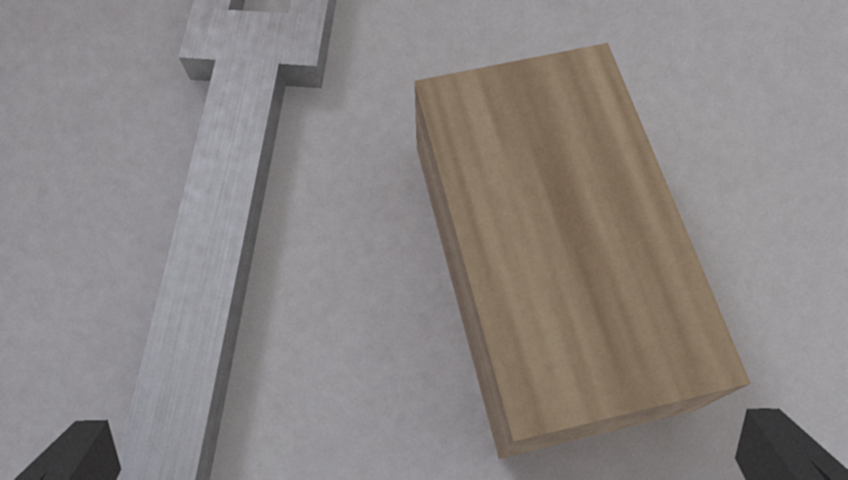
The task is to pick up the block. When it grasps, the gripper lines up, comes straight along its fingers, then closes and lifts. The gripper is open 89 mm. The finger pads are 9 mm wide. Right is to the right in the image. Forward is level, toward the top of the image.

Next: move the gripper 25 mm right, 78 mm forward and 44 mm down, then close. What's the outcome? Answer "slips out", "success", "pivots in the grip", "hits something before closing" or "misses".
slips out
